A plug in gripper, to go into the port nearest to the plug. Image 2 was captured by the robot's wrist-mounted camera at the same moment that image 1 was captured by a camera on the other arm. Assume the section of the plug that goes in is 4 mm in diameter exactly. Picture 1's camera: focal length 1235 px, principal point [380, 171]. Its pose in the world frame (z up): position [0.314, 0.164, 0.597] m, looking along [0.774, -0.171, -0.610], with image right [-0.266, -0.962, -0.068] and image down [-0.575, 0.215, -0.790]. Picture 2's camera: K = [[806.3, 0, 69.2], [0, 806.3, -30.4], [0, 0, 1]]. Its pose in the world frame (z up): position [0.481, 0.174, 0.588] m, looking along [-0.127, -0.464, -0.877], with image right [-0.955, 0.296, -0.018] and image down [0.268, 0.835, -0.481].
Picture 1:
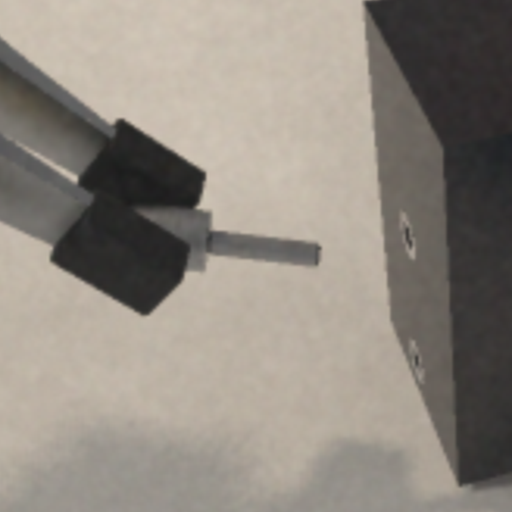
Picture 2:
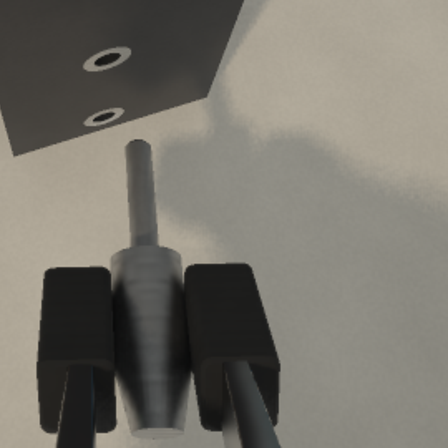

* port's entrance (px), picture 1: [407, 235]
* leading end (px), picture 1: [319, 255]
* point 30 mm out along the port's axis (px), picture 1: [227, 277]
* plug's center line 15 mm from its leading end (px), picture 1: [226, 244]
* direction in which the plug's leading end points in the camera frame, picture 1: [0.99, 0.12, 0.07]
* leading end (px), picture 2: [137, 143]
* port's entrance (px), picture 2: [107, 59]
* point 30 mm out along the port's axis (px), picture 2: [172, 241]
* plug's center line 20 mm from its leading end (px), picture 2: [146, 273]
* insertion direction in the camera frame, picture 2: [-0.30, -0.83, 0.46]
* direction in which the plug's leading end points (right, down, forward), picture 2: [-0.01, -0.76, 0.65]
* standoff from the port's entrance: 14.8 mm
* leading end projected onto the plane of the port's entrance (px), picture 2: [107, 58]
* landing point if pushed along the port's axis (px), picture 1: [407, 234]

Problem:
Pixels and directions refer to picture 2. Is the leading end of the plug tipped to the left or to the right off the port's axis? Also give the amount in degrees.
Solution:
14.2° right

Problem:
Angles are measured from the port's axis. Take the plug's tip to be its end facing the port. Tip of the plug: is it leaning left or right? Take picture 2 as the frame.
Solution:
Right.

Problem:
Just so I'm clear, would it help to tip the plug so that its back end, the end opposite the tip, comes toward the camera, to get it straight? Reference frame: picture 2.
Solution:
No
